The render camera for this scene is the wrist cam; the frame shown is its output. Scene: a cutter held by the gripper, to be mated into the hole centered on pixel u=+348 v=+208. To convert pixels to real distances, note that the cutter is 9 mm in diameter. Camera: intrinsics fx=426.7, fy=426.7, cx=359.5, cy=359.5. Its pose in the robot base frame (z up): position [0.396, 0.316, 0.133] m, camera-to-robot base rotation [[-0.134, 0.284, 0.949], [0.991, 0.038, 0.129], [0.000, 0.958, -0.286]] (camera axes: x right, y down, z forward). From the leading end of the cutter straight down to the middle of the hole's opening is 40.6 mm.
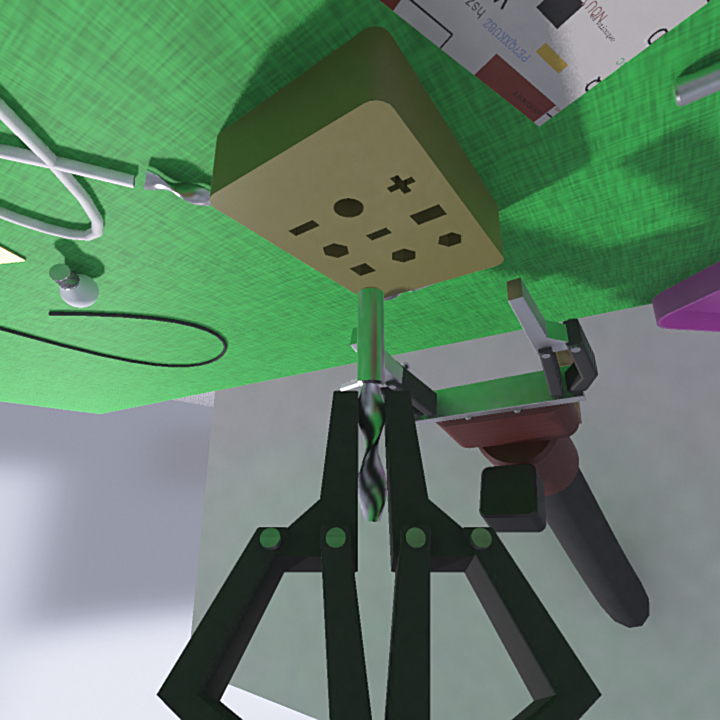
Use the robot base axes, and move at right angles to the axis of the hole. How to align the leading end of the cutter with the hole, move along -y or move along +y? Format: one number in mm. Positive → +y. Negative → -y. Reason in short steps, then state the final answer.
Move right ≈ -7.9 mm, along [-0.13, 0.99, 0.00]
Move farther from the camera ≈ 10.4 mm, along [0.99, 0.13, 0.00]
y: -7.9 × 0.99 + 10.4 × 0.13 = -6.5 mm
Answer: -6.5
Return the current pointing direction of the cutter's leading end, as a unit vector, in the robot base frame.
[0.00, 0.00, -1.00]
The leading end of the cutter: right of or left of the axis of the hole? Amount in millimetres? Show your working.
Leading end at [370, 291], hole at [348, 208]
Gap along the axis ≈ 40.6 mm
Pushed straight in, it lands at [369, 190]
Its miss has a component of 21.0 px right
Scale that way ≈ 2.65 px/mm
Offset = 21.0 / 2.65 = 7.9 mm
Answer: 7.9 mm right
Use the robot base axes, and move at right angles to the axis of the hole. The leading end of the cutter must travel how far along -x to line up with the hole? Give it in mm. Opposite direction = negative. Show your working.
Move right ≈ -7.9 mm, along [-0.13, 0.99, 0.00]
Move farther from the camera ≈ 10.4 mm, along [0.99, 0.13, 0.00]
x: -7.9 × -0.13 + 10.4 × 0.99 = 11.3 mm
Answer: -11.3
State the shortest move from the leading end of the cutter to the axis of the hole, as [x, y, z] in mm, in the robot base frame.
[11.4, -6.5, 0.0]
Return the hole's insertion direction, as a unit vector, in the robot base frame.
[0.00, 0.00, -1.00]
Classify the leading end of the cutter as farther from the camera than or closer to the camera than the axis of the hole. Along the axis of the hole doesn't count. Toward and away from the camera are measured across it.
closer
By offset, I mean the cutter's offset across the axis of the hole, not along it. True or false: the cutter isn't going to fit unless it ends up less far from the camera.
False
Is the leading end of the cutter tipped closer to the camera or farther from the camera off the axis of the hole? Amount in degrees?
0°
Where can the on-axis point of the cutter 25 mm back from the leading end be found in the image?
[371, 362]
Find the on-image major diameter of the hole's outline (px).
31
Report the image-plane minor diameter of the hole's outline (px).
19
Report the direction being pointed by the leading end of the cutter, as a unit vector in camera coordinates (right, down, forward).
[0.00, -0.96, 0.29]
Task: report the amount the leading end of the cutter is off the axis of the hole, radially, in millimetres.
13.1
